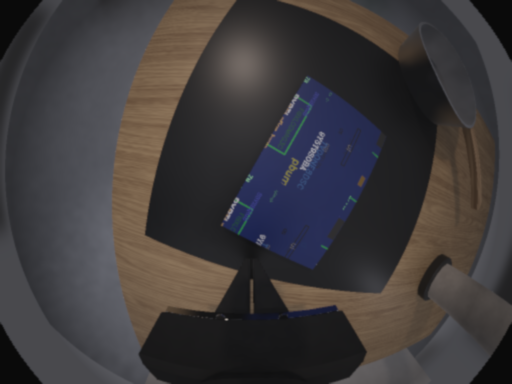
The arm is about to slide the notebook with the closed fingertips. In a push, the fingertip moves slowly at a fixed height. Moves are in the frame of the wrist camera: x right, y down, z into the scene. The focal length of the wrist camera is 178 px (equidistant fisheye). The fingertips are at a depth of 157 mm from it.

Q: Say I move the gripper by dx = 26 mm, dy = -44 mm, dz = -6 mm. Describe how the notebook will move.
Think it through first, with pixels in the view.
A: The push goes from [251, 263] to [281, 217].
In the view, it goes mostly up.
The center of mass is at [313, 175].
The push's line passes through the center of mass.
Pushing up, through the center of mass, slides it with almost no turn.
Answer: It slides along with almost no turn.
